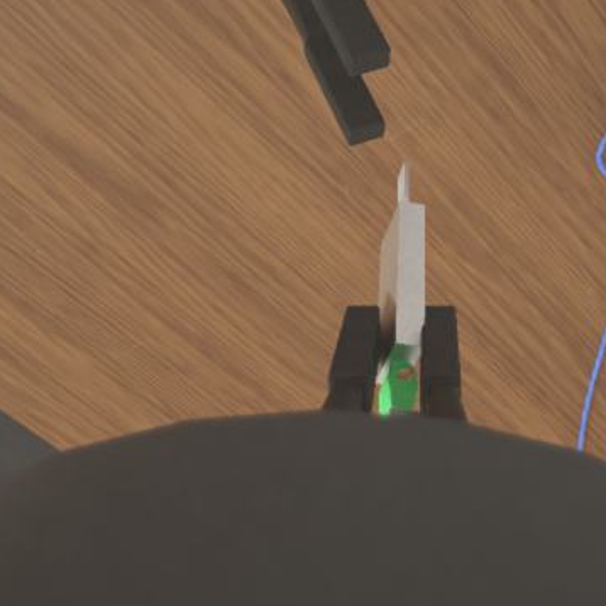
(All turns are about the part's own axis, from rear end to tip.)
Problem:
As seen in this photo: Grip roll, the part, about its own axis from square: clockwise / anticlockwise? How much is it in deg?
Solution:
16 degrees clockwise

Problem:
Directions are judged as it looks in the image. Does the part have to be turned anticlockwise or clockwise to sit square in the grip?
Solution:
Anticlockwise

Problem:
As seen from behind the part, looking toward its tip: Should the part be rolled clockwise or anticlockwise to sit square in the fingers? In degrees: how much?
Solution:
16 degrees anticlockwise
